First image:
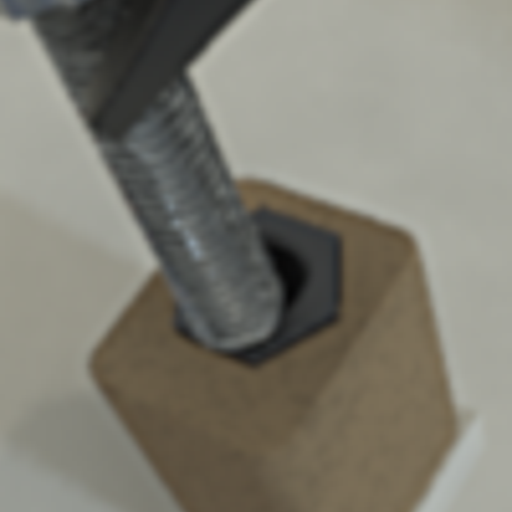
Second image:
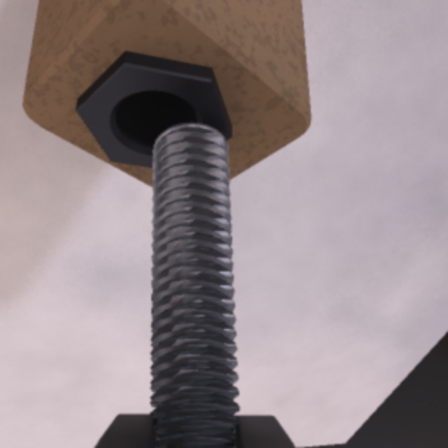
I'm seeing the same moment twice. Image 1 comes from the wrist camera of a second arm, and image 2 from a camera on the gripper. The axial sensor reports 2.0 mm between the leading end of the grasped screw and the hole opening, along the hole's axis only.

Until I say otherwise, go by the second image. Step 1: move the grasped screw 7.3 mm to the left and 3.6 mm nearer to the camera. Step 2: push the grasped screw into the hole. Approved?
Yes. It's already straight, so go ahead.
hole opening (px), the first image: [255, 277]
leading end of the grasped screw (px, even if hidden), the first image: [235, 310]
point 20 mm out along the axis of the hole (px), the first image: [223, 201]
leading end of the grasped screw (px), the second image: [190, 147]
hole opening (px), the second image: [156, 125]
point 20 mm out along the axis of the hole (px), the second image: [152, 208]
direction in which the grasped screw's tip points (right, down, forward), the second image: [-0.02, -0.92, 0.38]
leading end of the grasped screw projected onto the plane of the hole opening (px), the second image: [190, 139]
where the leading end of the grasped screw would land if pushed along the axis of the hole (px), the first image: [239, 317]
